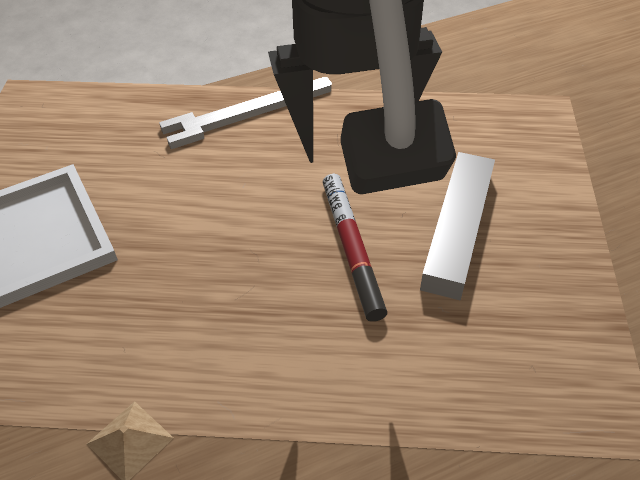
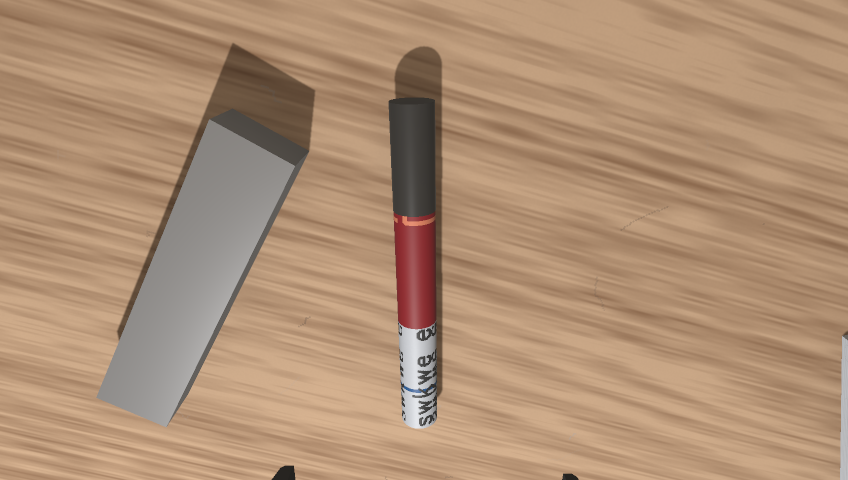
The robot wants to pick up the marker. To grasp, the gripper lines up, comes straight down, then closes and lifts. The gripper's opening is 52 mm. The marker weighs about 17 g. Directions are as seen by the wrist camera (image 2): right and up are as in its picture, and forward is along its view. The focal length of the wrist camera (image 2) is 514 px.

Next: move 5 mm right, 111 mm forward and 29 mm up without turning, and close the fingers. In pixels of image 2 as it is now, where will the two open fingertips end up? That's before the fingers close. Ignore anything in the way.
[374, 279] and [500, 282]

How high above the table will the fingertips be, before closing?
4 mm

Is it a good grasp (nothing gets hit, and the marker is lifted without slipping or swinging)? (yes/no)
yes

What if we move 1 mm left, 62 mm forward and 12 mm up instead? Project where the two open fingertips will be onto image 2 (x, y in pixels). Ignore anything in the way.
[340, 345] and [505, 349]
